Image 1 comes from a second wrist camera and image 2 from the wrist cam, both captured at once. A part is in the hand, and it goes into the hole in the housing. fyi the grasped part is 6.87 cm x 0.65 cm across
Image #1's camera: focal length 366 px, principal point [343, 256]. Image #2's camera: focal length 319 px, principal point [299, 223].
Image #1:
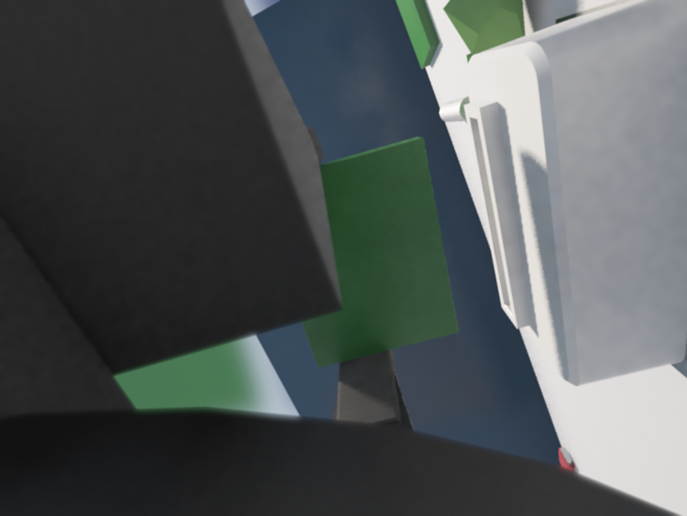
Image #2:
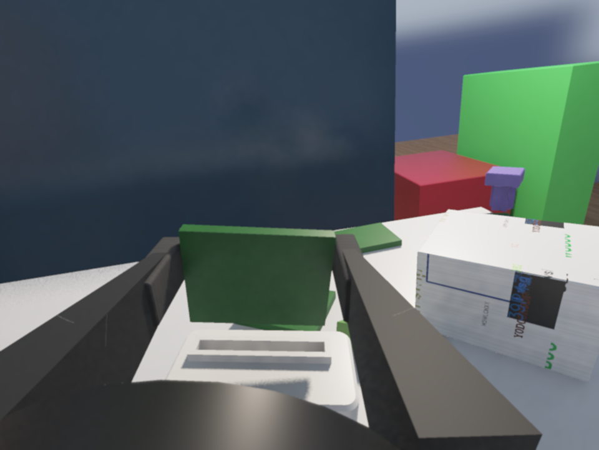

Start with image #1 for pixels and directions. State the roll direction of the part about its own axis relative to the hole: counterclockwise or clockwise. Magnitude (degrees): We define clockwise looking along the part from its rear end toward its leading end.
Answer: 3° counterclockwise

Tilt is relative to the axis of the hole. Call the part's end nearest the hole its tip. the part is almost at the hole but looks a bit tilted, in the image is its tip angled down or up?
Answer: its tip is angled down.

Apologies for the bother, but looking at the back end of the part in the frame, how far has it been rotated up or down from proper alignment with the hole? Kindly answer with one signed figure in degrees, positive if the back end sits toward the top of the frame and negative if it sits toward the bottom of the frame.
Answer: +2°

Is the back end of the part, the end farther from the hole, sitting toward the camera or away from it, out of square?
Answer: Toward the camera

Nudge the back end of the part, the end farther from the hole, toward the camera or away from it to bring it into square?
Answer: Away from it

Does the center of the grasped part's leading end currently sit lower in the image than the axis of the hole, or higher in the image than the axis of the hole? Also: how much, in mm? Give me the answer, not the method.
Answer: 0 mm

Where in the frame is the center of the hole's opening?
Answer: [492, 225]

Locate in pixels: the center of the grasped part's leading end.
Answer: [440, 241]

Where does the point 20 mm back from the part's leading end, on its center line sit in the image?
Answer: [381, 257]

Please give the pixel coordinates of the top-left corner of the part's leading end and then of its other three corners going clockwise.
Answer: [418, 136], [423, 137], [458, 332], [452, 322]

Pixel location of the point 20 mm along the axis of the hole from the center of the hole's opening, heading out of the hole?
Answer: [432, 243]

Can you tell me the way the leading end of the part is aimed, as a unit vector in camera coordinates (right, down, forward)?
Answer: [0.96, -0.26, -0.05]

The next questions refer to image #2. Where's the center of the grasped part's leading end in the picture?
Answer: [258, 319]

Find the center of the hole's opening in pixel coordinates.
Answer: [260, 345]

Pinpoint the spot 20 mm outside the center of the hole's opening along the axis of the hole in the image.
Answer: [258, 315]

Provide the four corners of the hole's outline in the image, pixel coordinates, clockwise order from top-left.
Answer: [199, 339], [324, 342], [324, 351], [195, 349]

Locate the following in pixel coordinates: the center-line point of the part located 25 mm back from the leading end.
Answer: [258, 280]

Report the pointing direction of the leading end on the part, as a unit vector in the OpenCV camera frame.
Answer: [-0.06, 0.89, 0.45]

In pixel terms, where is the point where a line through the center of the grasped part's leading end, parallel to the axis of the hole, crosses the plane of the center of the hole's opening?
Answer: [260, 345]

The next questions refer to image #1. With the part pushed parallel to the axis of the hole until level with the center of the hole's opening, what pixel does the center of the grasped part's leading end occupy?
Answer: [492, 225]

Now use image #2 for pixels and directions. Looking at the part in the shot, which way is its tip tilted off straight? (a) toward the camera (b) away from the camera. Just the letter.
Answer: b

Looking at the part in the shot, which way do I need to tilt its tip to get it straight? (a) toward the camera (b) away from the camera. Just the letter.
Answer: a
